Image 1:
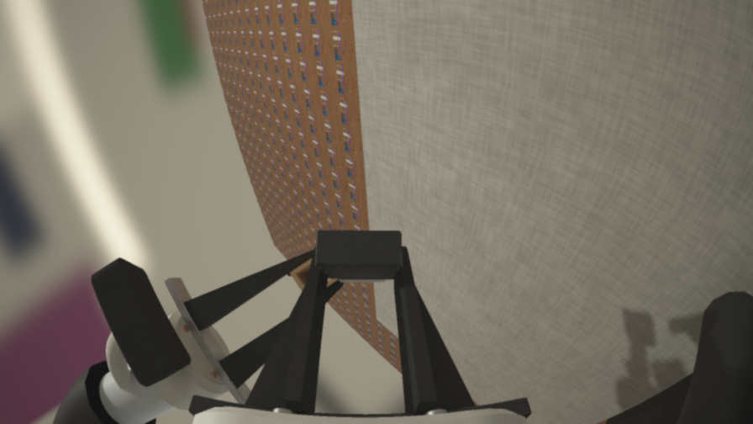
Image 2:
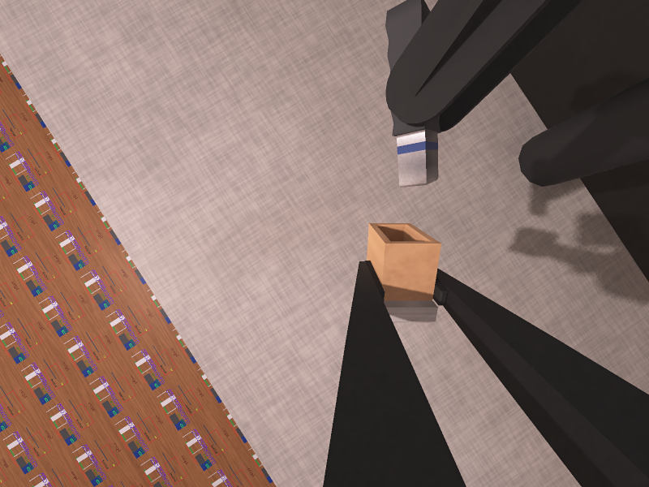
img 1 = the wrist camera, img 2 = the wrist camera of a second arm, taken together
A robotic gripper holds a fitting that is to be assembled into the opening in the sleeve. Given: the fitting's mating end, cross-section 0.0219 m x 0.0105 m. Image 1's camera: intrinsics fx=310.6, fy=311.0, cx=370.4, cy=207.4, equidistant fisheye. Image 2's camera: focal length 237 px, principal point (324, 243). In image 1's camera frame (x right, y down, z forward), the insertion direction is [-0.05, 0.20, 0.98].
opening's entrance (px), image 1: (320, 271)
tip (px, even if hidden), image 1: (362, 272)
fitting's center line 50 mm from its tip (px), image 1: (359, 252)
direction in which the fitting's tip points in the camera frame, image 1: [0.00, 0.33, 0.94]
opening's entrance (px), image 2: (399, 231)
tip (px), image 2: (419, 183)
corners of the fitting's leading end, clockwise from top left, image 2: (400, 187), (414, 182), (437, 179), (426, 185)
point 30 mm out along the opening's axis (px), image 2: (408, 146)
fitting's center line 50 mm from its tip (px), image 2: (415, 48)
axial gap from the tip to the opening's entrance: 16.5 mm
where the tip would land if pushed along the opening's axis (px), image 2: (415, 220)
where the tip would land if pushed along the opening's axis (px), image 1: (362, 271)
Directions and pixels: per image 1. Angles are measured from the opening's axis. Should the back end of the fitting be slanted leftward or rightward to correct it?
It should be slanted rightward.
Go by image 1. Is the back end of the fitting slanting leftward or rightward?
It slants leftward.
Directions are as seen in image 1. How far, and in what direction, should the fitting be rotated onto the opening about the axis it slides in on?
35 degrees counterclockwise
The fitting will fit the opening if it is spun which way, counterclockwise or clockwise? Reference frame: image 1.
counterclockwise
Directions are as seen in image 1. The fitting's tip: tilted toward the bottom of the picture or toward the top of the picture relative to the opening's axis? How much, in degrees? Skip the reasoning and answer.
down, 8°
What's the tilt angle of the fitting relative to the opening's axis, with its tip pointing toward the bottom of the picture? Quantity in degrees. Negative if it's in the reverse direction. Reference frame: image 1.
8
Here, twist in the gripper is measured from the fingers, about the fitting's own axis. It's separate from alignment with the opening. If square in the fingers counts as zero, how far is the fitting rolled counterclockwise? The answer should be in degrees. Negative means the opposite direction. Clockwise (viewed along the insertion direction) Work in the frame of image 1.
0
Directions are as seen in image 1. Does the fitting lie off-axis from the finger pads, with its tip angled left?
no
